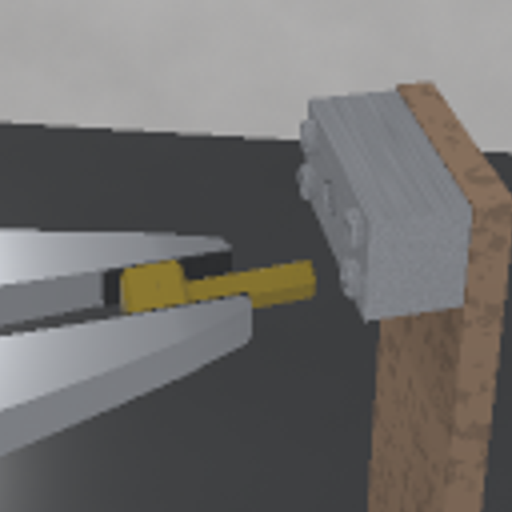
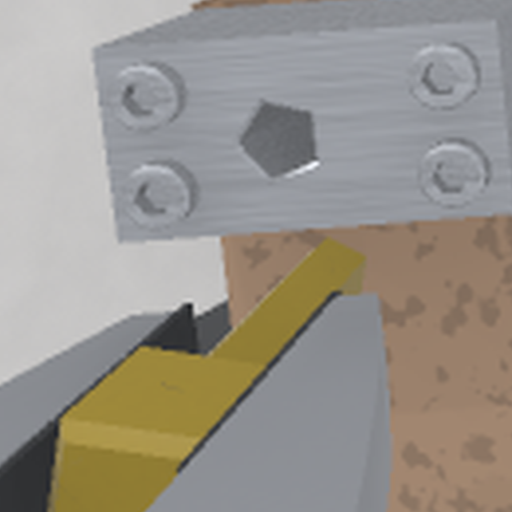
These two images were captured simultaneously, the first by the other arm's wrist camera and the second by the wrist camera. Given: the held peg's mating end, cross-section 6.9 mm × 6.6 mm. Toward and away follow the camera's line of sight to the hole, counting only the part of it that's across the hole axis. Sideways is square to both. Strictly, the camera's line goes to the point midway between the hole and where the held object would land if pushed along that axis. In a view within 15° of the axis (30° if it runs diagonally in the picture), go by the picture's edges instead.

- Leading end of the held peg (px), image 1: [311, 276]
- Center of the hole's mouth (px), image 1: [329, 197]
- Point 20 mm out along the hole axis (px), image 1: [224, 211]
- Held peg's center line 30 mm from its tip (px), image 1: [150, 306]
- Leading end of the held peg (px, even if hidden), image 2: [335, 269]
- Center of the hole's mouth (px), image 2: [278, 141]
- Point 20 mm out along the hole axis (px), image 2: [156, 220]
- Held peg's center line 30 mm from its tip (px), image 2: [158, 463]
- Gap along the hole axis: 4.9 mm
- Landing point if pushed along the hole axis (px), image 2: [357, 248]
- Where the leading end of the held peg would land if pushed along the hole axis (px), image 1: [337, 273]
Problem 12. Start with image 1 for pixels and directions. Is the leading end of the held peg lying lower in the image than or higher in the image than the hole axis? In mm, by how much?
Lower, 13.6 mm
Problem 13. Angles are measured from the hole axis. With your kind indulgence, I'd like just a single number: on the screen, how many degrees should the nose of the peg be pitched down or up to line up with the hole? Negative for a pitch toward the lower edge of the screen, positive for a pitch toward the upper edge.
-2°
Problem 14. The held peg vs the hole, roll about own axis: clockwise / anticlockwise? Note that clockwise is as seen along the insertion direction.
Clockwise
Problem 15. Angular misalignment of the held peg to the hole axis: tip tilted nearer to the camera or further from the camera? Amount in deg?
Further, 1°
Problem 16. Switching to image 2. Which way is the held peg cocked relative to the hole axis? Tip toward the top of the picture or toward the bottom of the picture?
Up
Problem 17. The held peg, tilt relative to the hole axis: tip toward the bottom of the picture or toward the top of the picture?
Up
